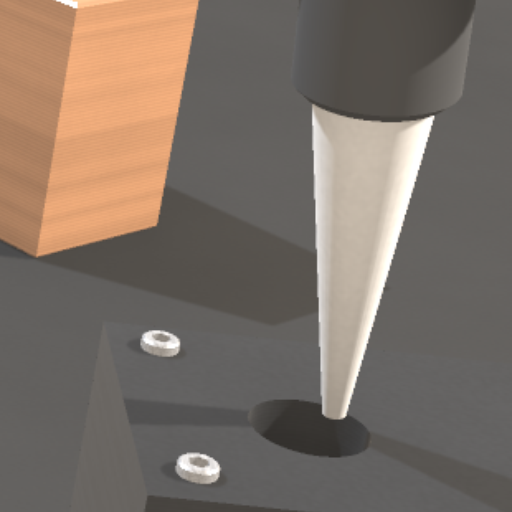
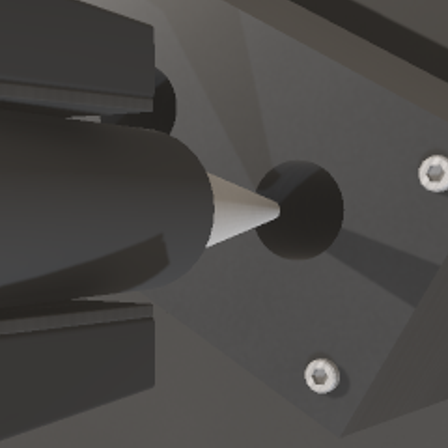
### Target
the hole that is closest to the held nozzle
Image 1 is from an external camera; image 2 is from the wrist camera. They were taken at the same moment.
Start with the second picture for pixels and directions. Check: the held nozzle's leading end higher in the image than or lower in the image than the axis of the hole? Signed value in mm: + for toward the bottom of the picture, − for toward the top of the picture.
0.0
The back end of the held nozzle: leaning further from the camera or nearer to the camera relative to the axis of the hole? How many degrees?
7° nearer
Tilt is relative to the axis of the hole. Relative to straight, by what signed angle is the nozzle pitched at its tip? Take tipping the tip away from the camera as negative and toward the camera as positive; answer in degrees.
-7°
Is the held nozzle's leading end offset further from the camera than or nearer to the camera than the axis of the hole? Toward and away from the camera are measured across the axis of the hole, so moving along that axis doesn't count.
further
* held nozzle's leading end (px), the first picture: (334, 413)
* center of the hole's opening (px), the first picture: (309, 427)
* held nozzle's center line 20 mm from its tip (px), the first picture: (356, 238)
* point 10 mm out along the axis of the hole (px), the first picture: (329, 339)
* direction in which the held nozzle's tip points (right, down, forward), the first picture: [0.02, 0.89, 0.46]
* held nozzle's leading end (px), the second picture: (270, 210)
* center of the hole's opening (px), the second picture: (296, 210)
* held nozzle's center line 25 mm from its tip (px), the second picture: (188, 209)
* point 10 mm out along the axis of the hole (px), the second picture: (258, 210)
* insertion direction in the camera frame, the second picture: [0.61, -0.04, 0.79]
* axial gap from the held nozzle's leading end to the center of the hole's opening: 1.2 mm
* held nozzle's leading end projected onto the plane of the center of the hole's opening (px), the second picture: (275, 210)
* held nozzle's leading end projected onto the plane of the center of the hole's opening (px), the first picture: (331, 423)
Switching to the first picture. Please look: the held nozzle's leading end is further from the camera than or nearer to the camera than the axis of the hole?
further
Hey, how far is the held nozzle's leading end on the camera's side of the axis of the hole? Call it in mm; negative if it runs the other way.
-2.1
